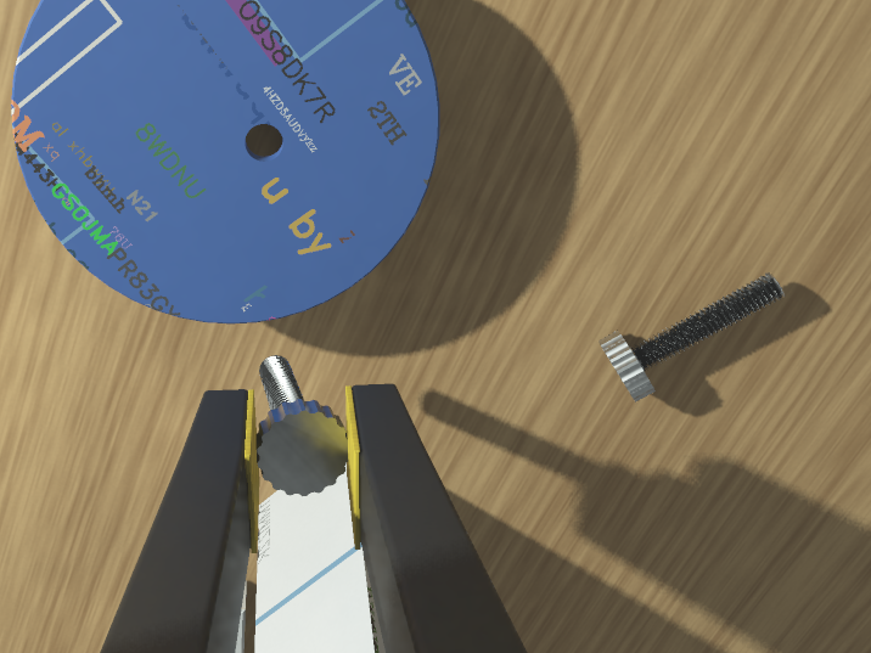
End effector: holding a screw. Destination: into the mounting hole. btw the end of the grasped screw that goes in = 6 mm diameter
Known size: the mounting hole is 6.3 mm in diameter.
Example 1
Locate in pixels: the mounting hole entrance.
(264, 142)

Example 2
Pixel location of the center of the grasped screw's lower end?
(274, 369)

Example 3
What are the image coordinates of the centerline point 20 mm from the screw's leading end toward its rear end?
(290, 415)

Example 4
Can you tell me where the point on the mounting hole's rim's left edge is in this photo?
(244, 142)

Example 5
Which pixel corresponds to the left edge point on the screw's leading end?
(259, 370)

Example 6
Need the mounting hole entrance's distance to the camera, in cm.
16.5 cm

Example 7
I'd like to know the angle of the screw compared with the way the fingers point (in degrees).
9

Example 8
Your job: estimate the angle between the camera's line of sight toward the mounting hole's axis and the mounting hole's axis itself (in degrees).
16

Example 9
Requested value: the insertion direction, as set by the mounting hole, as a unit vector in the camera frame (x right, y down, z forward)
[-0.01, -0.47, 0.88]

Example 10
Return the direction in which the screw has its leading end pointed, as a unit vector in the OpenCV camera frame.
[-0.14, -0.35, 0.93]

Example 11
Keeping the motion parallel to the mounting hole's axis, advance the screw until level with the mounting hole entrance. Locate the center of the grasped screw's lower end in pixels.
(274, 363)

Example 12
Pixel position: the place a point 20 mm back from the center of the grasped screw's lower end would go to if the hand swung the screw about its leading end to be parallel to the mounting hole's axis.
(274, 429)

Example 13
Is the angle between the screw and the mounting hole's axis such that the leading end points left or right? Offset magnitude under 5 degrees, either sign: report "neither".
left

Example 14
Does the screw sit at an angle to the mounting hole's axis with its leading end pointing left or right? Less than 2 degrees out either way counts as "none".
left

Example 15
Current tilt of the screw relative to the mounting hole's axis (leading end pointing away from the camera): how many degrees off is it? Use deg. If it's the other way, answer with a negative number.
8

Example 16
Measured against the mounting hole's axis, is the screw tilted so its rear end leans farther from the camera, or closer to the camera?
closer

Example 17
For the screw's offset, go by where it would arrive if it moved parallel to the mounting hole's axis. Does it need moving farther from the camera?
No.

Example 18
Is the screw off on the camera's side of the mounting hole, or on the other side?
the other side

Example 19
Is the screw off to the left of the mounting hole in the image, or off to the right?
It's off to the right.

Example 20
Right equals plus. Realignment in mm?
-2.7 mm
